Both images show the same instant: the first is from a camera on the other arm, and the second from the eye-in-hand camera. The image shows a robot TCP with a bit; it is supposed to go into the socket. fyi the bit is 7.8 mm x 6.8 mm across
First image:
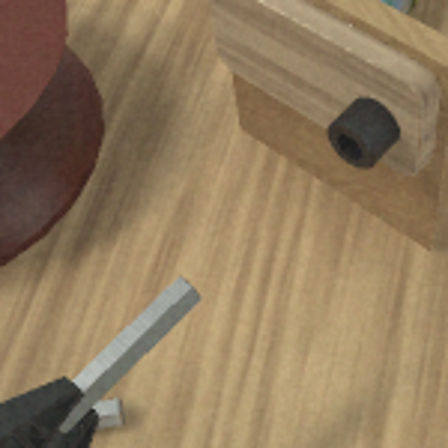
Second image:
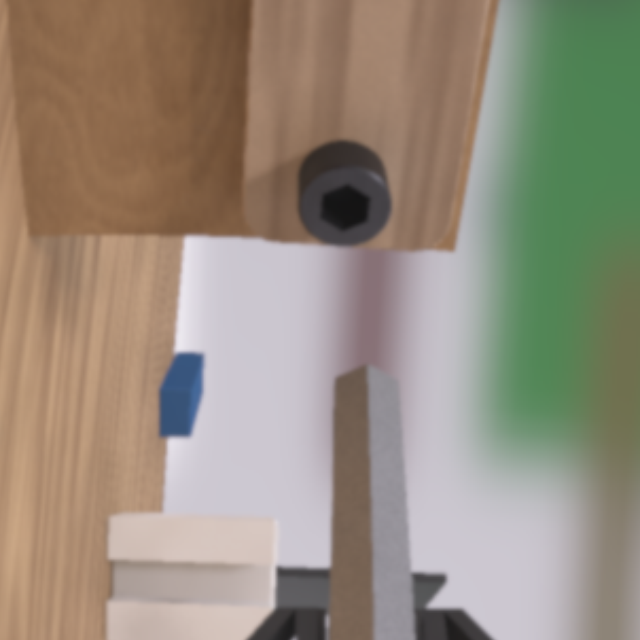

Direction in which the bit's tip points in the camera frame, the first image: [0.65, -0.66, 0.38]
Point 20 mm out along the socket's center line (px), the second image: (351, 273)
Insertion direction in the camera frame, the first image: [0.61, -0.66, 0.43]
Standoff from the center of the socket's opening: 51 mm
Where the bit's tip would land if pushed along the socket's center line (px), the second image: (345, 190)
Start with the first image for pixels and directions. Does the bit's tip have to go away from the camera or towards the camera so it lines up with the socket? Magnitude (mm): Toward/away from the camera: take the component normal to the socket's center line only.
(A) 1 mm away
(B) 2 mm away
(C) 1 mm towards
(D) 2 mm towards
D
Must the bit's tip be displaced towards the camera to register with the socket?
Yes
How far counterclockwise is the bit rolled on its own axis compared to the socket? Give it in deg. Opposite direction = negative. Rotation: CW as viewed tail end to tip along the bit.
3
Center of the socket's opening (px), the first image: (349, 146)
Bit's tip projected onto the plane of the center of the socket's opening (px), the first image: (339, 141)
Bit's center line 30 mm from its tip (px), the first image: (89, 386)
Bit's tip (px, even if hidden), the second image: (365, 391)
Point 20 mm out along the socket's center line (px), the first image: (293, 201)
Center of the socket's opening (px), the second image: (345, 208)
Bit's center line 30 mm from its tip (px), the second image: (369, 594)
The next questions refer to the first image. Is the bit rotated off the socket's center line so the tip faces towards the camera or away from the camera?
Towards
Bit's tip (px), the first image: (190, 288)
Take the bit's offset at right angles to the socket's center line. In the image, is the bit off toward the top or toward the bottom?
Top
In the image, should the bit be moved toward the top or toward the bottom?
Bottom
